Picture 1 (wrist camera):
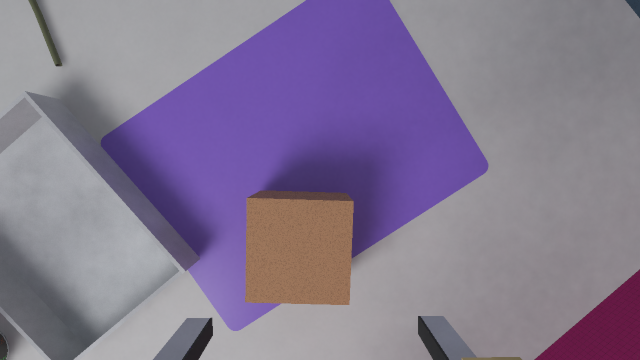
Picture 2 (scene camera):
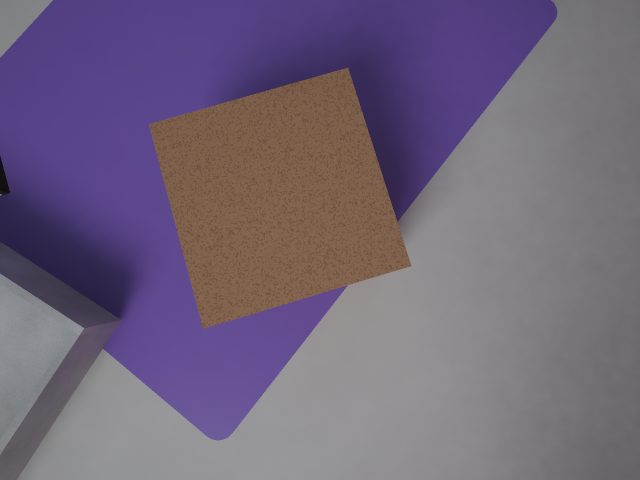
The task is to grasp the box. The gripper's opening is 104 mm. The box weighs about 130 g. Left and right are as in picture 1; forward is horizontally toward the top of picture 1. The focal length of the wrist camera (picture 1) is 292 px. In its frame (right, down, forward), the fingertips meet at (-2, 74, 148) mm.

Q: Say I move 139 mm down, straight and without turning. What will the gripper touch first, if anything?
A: The box
